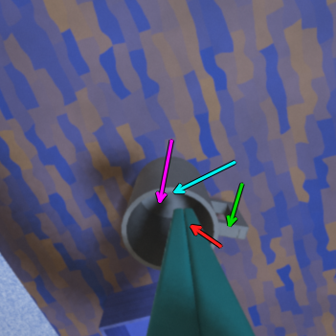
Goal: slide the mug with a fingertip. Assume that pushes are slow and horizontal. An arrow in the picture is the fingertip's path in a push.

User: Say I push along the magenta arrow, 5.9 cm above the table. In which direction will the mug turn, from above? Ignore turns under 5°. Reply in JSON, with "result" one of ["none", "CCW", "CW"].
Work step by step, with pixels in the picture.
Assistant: The push goes from (171, 140) to (159, 201).
In the picture, it goes mostly down.
The center of mass is at (176, 204). Projected to the push's height, it's at (177, 220).
The push's line passes left of the center of mass.
Pushing down, left of the center of mass, turns it counterclockwise.
Answer: {"result": "CCW"}
